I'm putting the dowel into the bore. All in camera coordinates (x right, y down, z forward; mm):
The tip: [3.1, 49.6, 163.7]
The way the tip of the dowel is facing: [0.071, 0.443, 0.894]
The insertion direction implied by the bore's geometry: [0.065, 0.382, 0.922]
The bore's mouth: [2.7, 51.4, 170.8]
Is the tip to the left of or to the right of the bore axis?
right
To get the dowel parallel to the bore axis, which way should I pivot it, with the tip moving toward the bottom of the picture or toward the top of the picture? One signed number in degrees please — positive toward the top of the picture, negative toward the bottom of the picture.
4
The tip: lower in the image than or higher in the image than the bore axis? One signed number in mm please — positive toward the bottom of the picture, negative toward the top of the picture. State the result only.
1
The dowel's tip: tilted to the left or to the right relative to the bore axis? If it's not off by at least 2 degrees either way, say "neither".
neither
